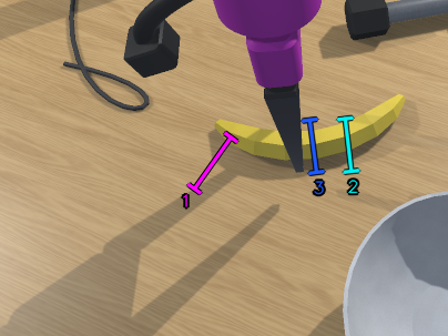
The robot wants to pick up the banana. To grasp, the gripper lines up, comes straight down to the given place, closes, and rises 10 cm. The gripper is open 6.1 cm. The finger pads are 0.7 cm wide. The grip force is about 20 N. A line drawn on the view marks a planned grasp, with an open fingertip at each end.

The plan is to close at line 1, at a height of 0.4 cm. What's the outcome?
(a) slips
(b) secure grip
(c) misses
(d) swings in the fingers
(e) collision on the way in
e
